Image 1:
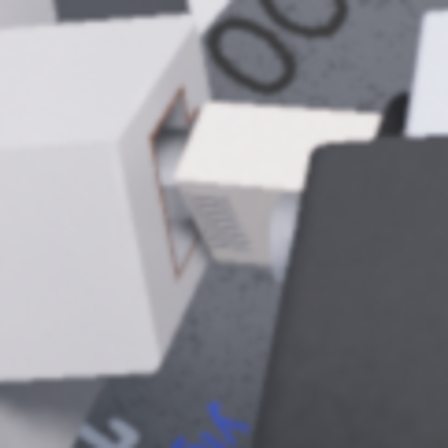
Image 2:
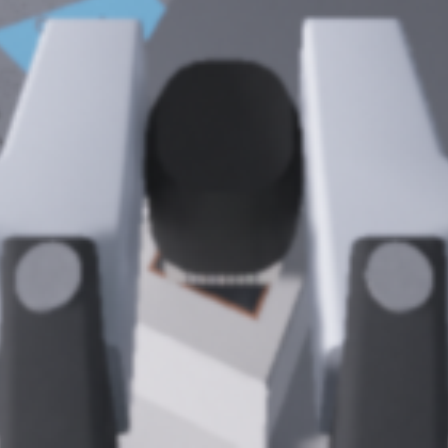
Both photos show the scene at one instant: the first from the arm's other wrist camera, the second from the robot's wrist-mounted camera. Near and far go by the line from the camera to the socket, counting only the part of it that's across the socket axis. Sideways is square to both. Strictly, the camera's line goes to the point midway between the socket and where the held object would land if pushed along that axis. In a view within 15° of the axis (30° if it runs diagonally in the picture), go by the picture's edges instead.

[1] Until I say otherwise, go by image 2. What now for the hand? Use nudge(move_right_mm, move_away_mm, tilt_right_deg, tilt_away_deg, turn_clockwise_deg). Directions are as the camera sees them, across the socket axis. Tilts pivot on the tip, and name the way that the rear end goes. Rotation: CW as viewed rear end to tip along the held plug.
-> nudge(-0.7, -0.1, 0, 9, 24)
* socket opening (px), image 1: (179, 180)
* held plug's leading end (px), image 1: (208, 181)
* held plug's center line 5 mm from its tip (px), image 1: (266, 186)
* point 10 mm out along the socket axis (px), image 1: (301, 172)
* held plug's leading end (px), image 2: (222, 249)
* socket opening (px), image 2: (215, 260)
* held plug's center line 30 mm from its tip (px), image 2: (224, 133)
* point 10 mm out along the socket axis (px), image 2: (215, 212)
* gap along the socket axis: 2.1 mm
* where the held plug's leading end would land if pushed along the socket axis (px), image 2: (222, 259)
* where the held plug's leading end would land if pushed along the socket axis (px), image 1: (182, 183)
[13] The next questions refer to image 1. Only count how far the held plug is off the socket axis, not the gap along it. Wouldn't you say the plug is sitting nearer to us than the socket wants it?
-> No
